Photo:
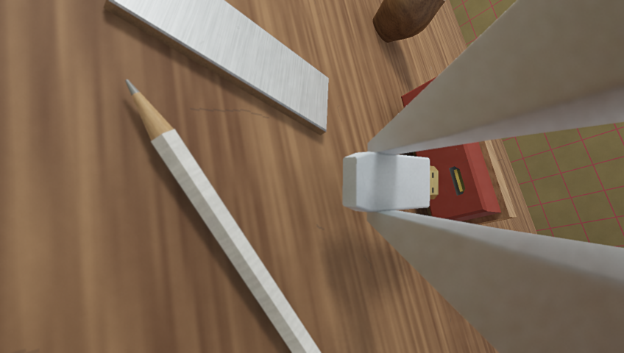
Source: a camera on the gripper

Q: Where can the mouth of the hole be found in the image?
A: (457, 180)
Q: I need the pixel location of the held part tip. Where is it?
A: (433, 182)
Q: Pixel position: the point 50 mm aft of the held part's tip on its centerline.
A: (351, 181)
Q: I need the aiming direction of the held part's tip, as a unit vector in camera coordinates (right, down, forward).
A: [0.78, 0.02, 0.63]
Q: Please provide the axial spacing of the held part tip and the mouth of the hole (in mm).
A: 27 mm
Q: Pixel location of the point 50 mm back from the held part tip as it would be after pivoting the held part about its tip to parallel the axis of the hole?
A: (359, 168)
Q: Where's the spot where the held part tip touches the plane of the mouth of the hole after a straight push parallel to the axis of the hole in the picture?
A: (459, 187)
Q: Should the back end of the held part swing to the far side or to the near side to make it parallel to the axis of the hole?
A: Near side
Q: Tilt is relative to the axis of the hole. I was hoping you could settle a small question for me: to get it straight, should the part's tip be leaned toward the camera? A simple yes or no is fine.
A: No
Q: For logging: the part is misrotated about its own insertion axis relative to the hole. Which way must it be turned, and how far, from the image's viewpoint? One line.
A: counterclockwise 18 degrees
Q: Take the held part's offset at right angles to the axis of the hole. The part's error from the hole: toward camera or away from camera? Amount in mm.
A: Toward camera, 2 mm.
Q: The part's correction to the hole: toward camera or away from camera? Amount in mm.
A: Away from camera, 2 mm.
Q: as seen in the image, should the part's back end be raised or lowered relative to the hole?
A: it should be raised.
